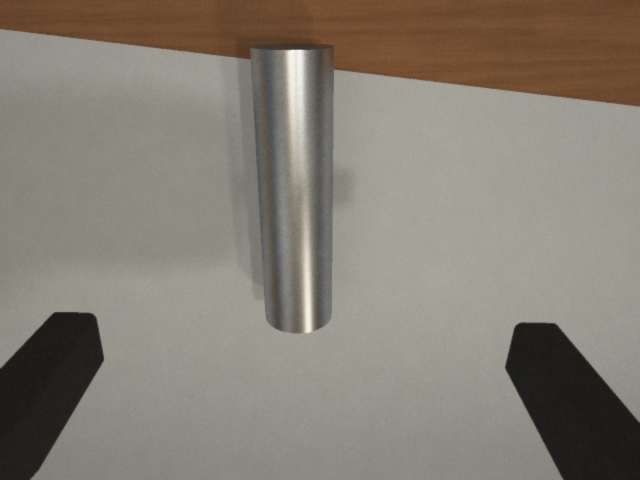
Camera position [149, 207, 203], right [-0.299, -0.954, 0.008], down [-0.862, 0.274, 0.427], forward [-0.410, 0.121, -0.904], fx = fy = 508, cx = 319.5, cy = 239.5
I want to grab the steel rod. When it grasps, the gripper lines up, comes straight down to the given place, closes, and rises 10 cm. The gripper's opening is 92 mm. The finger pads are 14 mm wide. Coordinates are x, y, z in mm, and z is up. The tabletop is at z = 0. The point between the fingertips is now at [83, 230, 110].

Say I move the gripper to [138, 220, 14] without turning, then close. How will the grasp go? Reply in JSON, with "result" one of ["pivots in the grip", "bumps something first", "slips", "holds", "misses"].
{"result": "pivots in the grip"}

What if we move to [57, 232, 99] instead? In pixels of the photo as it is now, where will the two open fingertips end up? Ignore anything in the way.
[155, 391] and [501, 398]
